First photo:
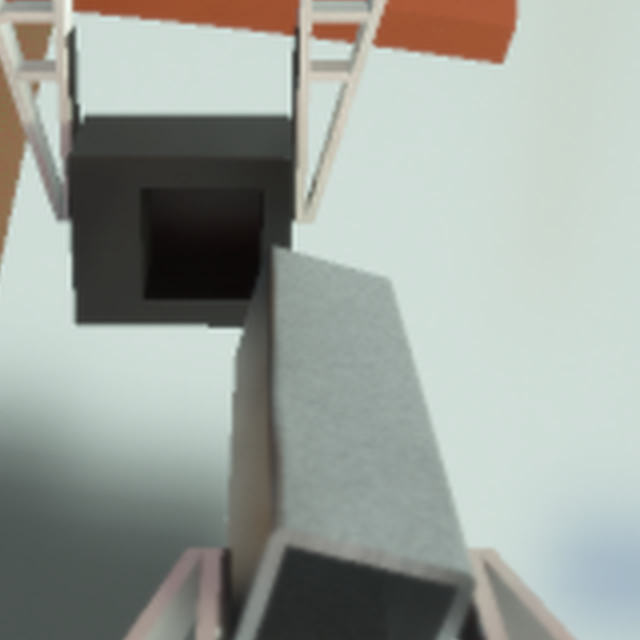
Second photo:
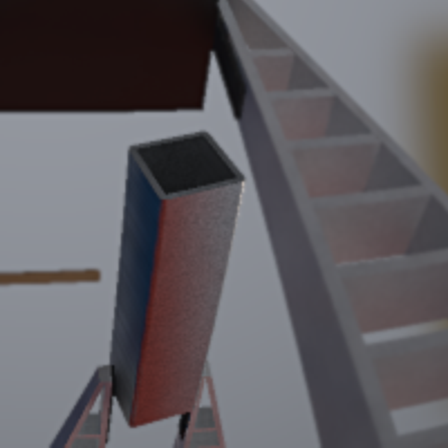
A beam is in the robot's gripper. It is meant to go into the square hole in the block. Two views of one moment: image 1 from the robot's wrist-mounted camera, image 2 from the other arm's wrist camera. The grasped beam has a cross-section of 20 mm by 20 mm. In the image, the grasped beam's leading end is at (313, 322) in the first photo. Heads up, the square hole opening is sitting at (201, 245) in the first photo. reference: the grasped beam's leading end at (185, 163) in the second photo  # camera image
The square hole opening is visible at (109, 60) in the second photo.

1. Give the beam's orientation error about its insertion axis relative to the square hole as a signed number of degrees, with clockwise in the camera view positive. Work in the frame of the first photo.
16°

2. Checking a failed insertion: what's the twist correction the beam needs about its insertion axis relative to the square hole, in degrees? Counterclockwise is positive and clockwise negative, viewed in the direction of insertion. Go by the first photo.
16°

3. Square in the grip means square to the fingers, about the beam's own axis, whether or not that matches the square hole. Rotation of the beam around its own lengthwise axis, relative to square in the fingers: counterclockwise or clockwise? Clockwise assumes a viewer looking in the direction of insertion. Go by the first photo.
Clockwise

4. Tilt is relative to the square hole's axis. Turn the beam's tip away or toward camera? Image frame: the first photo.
toward

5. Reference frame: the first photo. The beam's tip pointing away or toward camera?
away

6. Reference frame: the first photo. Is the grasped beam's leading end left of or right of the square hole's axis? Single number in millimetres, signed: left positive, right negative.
-18.0

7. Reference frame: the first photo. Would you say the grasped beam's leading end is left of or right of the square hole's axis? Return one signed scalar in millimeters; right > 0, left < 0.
18.0
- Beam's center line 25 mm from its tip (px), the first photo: (319, 384)
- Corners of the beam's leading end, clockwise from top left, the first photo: (268, 244), (395, 279), (355, 396), (232, 363)
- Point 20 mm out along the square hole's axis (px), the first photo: (197, 295)
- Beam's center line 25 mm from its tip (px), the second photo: (174, 245)
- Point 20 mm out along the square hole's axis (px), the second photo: (104, 137)
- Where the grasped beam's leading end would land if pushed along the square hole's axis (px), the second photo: (201, 57)
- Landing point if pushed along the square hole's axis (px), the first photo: (306, 248)

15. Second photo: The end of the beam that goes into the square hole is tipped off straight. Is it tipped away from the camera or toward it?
away

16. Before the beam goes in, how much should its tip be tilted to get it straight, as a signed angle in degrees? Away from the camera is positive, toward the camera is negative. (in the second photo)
-6°
